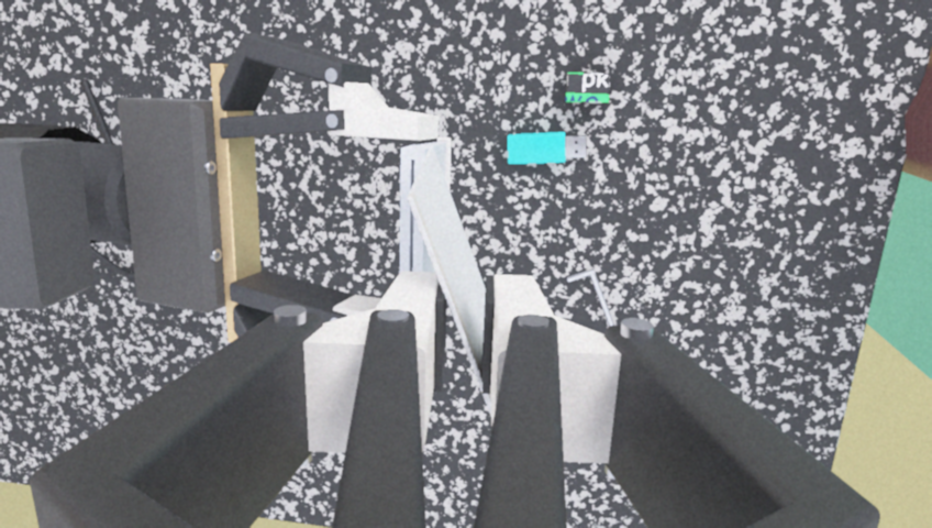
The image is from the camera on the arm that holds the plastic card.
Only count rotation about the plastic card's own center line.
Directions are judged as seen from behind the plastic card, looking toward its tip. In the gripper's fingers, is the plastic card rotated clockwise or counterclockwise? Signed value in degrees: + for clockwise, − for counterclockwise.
-22
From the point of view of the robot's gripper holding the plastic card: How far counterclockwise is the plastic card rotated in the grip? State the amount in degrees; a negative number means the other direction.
22
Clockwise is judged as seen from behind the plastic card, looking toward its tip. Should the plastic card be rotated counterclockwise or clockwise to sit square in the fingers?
Clockwise
